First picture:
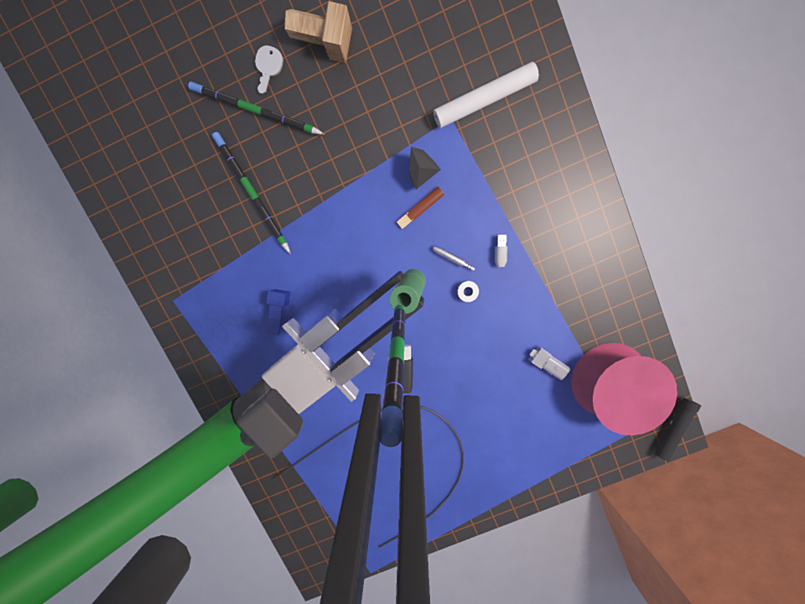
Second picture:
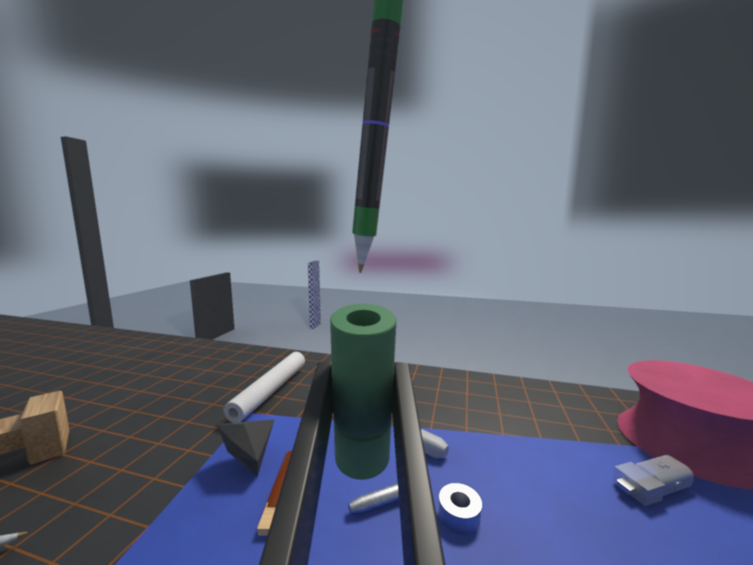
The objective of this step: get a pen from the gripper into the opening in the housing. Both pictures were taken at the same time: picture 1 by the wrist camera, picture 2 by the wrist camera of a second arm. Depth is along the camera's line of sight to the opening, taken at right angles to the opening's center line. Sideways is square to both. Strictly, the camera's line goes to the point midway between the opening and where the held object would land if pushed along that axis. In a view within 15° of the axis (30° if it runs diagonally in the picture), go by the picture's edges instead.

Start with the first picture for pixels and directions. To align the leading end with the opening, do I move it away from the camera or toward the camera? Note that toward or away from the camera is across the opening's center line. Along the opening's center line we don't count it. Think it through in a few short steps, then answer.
The first picture: leading end at (400, 304), opening at (403, 299)
The second picture: leading end at (360, 272), opening at (363, 317)
Let g be the gap along the axis, d the offset away from the first picture's camera, and s the offset to the right in the first picture
s ≈ -0.8 mm
In the first picture it looks 3.8 mm out along the axis: 0.32 g + 0.95 d = 3.8
In the second picture it looks 14.4 mm out along the axis: 0.88 g - 0.44 d + 0.18 s = 14.4
Solving: g = 15.9 mm, d = -1.3 mm
Answer: Away
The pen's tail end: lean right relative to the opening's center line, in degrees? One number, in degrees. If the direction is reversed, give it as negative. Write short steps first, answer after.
Leading end at (400, 304)
50 mm back along its center line: (398, 330)
If it were straight, that would be at (387, 329)
The difference has a component of 10.5 px right
At about 1.71 px/mm, that's 10.5 / 1.71 = 6.1 mm
Its tail end leans asin(6.1 / 50) = 7° that way, so its leading end points left
Answer: +7
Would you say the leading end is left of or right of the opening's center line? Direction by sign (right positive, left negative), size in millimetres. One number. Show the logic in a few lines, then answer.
Leading end at (400, 304), opening at (403, 299)
Gap along the axis ≈ 15.9 mm
Pushed straight in, it lands at (403, 298)
Its miss has a component of 1.0 px left
Scale that way ≈ 1.31 px/mm
Offset = 1.0 / 1.31 = 0.8 mm
Answer: -0.8
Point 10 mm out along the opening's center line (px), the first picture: (401, 303)
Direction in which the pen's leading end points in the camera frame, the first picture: [0.02, -0.30, 0.95]
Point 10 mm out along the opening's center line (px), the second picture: (363, 290)
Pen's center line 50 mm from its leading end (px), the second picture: (378, 100)
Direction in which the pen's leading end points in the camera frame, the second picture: [-0.12, 0.95, 0.29]
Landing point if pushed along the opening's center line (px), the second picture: (360, 316)
